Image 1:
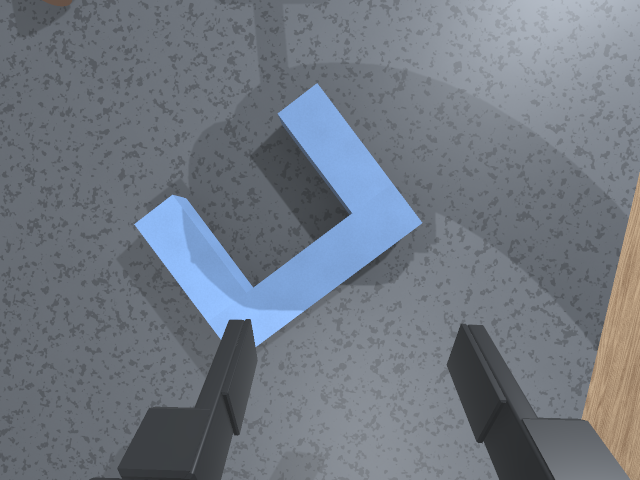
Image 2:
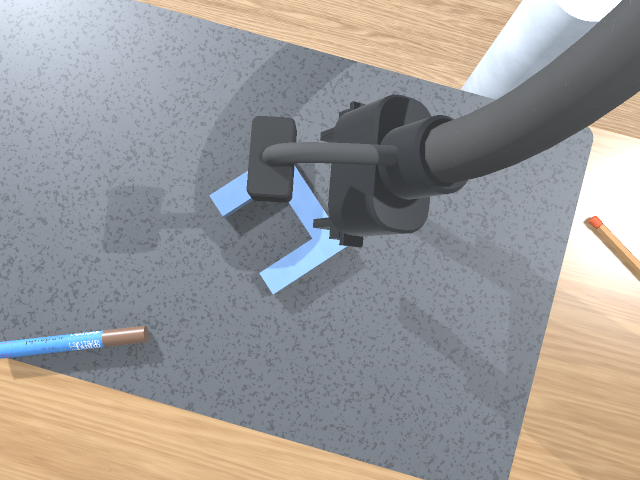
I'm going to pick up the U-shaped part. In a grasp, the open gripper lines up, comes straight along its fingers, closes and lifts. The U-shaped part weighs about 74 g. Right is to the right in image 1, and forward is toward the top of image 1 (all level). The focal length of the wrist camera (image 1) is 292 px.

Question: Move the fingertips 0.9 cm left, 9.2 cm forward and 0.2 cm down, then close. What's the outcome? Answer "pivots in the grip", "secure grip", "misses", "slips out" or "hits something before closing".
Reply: misses
